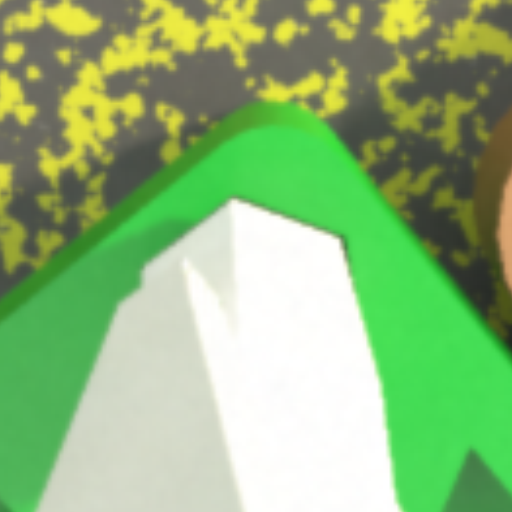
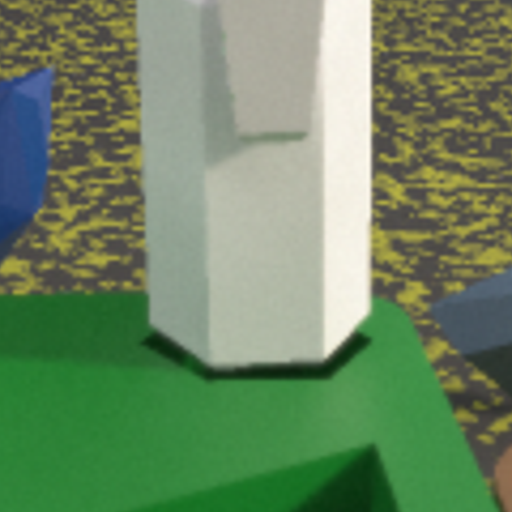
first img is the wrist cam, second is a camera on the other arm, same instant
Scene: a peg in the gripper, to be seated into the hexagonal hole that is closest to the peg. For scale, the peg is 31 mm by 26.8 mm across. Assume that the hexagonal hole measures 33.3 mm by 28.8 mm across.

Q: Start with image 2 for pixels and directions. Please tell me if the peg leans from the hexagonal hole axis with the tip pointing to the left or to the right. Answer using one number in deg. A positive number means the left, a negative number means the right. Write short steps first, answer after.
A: Tip at [259, 325]
20 mm back along its center line: [257, 195]
If it were straight, that would be at [263, 189]
The difference has a component of 5.5 px to the left
At about 7.31 px/mm, that's 5.5 / 7.31 = 0.8 mm
Its rear end leans asin(0.8 / 20) = 2° that way, so its tip points to the right
Answer: -2

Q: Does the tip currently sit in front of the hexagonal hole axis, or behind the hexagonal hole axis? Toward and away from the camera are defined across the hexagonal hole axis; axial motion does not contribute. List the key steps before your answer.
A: Image 2: tip at [259, 325], hexagonal hole at [257, 341]
Image 1: tip at [248, 303], hexagonal hole at [252, 309]
Let g be the gap along the axis, d the offset away from image 2's camera, and s the offset to the right in image 2
s ≈ 0.3 mm
In image 2 it looks 2.3 mm out along the axis: 0.93 g + 0.36 d = 2.3
In image 1 it looks -0.9 mm out along the axis: 0.23 g - 0.81 d - 0.54 s = -0.9
Solving: g = 1.9 mm, d = 1.5 mm
Answer: Behind

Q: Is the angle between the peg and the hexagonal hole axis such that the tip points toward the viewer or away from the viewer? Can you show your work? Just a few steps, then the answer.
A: Tip at [259, 325]
20 mm back along its center line: [257, 195]
If it were straight, that would be at [263, 189]
The difference has a component of 5.0 px toward the viewer
At about 2.14 px/mm, that's 5.0 / 2.14 = 2.3 mm
Its rear end leans asin(2.3 / 20) = 7° that way, so its tip points away from the viewer
Answer: Away
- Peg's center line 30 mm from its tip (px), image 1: [255, 387]
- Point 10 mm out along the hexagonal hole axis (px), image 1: [252, 326]
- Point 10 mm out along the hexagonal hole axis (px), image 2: [259, 273]
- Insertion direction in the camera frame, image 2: [-0.03, 0.92, 0.39]
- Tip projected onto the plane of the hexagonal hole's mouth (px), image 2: [259, 337]
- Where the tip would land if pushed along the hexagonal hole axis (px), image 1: [248, 300]

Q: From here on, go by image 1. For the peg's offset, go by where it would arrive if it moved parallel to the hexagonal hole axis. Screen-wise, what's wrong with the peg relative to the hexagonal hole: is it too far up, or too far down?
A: It's too far up on the screen.

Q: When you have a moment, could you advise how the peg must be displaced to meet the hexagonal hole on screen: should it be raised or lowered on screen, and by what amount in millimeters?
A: Lowered, 1.4 mm
